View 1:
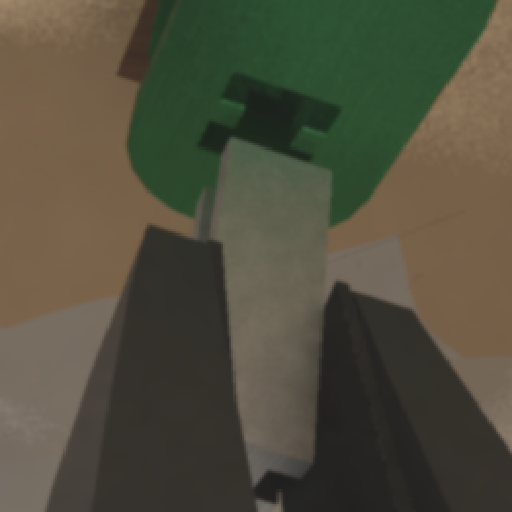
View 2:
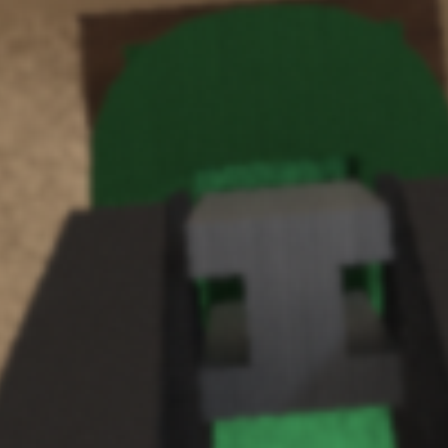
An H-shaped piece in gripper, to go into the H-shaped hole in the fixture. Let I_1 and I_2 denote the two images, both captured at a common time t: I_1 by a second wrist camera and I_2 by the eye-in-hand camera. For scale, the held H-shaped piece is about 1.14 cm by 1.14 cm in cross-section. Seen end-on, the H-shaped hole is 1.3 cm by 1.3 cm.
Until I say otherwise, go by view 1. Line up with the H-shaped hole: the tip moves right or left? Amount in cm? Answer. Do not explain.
0.0 cm
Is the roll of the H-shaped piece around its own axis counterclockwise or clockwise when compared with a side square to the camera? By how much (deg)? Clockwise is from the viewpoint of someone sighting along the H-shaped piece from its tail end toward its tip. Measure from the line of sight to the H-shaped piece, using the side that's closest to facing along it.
16° clockwise
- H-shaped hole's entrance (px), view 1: (267,128)
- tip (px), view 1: (262,186)
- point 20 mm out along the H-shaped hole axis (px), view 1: (251,264)
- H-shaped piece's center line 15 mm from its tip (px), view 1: (249,297)
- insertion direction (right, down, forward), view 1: [0.15, -0.67, 0.73]
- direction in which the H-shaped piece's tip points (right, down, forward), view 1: [0.15, -0.67, 0.73]
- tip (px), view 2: (285,262)
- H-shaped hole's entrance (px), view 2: (282,243)
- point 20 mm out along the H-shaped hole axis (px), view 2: (287,266)
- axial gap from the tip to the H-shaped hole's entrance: 1.0 cm
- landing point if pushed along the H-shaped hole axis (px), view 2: (283,251)
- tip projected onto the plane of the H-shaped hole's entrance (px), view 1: (270,124)
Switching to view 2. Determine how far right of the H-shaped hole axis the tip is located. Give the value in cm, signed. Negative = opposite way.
0.0
